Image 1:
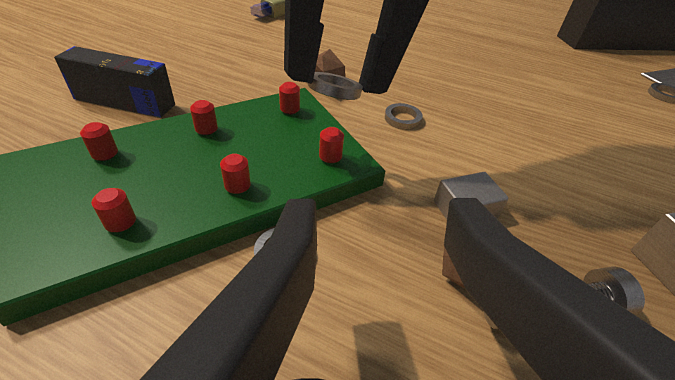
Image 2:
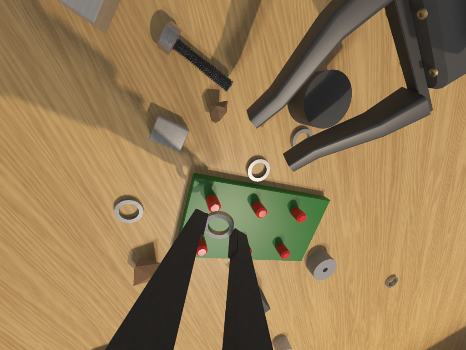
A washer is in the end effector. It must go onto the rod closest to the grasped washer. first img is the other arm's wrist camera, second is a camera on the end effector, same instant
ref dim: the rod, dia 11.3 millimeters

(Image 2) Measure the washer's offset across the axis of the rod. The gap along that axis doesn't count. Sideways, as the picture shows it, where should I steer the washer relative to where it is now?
Further right

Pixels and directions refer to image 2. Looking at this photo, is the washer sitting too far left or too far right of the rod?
It's sitting too far left.

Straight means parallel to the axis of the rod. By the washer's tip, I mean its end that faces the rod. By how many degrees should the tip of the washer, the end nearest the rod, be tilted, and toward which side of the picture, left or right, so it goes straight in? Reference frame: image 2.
18° to the left

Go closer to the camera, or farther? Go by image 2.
Closer.

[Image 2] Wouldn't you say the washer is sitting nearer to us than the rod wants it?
No
